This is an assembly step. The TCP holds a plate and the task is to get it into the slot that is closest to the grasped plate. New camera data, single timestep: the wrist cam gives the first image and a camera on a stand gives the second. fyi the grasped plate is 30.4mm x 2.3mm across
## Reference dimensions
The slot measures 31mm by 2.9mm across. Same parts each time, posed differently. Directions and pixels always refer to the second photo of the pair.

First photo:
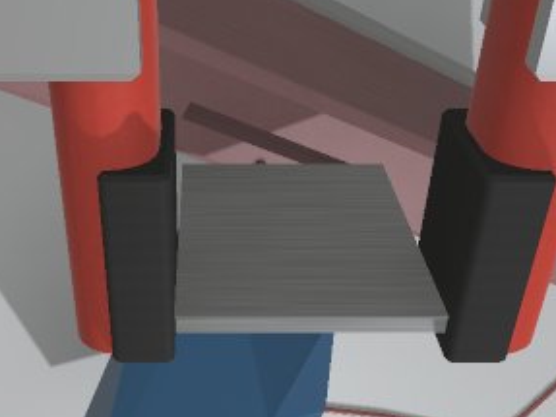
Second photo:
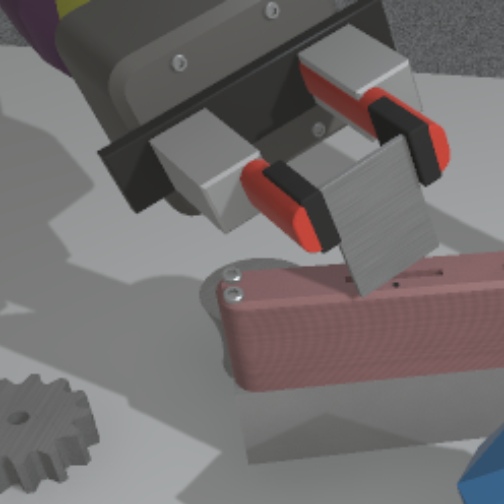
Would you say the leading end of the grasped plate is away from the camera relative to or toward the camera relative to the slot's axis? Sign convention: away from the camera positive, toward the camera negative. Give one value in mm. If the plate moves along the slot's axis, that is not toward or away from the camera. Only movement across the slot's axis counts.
-2
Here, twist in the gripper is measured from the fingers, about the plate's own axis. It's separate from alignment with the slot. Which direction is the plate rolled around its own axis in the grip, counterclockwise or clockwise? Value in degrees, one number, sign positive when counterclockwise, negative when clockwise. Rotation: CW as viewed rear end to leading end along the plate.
0
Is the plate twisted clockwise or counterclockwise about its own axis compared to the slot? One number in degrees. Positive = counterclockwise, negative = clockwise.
27
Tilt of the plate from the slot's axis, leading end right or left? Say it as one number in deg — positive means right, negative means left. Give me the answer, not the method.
15
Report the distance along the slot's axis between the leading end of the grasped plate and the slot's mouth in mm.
4 mm

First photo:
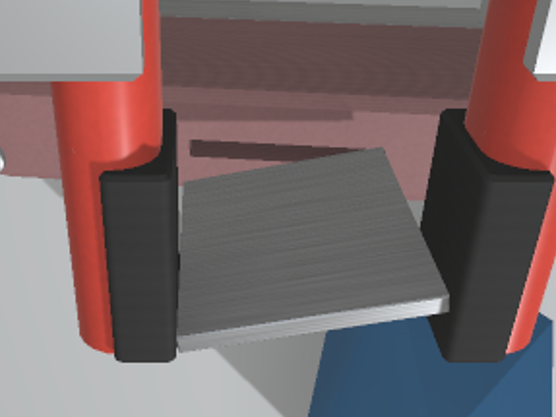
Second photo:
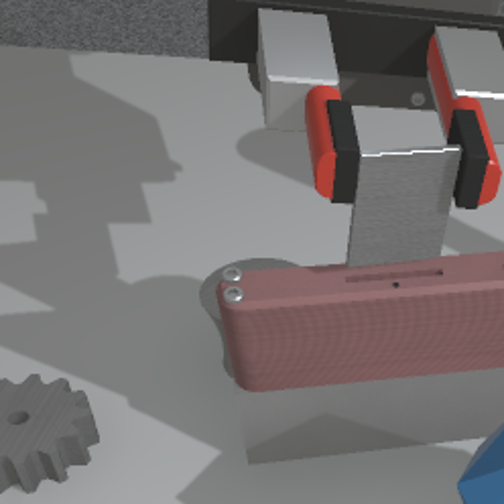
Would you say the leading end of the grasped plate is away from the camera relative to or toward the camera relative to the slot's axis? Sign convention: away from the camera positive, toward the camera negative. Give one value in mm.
0
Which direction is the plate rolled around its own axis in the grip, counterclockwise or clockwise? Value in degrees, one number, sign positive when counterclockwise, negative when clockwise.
11
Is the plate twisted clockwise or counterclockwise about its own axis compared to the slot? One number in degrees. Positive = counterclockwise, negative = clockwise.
11
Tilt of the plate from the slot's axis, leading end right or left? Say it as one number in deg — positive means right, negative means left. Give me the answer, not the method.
-8
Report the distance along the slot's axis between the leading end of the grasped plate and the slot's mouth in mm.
7 mm

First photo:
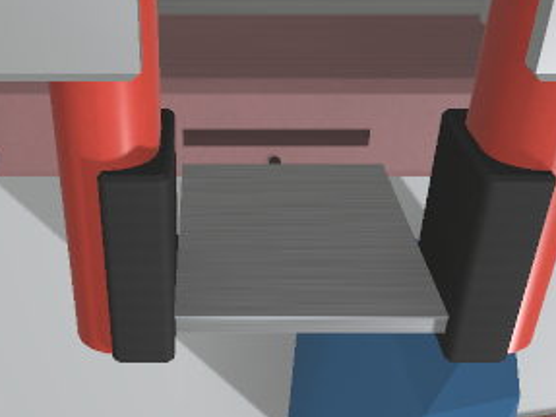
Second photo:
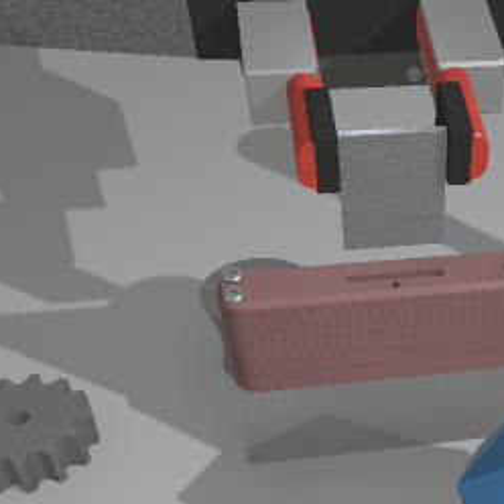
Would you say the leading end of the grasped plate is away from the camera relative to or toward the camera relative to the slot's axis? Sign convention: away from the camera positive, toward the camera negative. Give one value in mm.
0
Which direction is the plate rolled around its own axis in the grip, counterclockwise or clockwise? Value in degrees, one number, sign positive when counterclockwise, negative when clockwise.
0
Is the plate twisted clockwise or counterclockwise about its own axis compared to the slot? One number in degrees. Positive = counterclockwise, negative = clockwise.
0
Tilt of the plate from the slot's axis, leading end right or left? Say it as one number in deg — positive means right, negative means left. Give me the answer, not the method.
0
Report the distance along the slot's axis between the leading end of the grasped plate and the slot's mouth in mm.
13 mm
